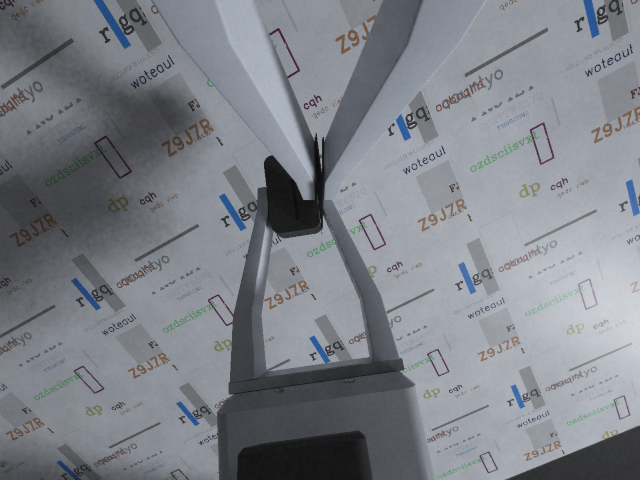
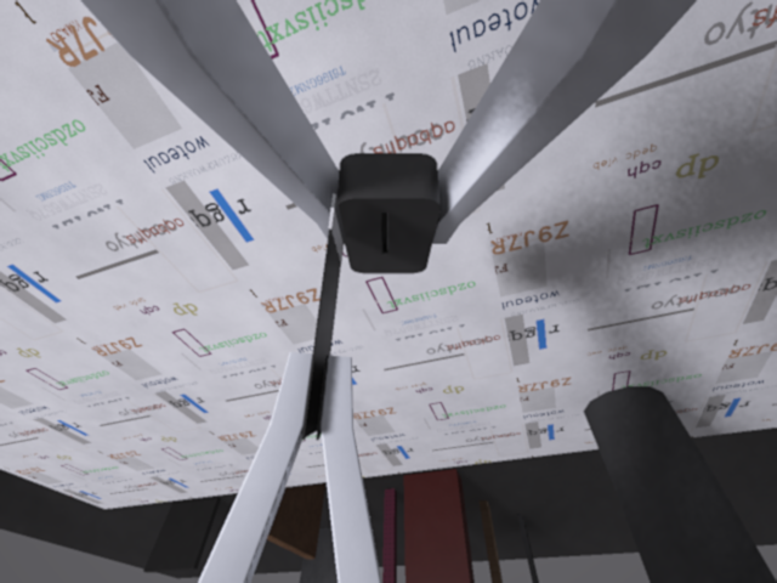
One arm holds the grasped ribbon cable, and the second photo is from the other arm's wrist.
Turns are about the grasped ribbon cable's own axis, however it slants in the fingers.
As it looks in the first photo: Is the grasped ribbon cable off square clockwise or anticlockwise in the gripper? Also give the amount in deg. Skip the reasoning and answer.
6.6° anticlockwise
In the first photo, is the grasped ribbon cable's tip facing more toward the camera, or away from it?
away
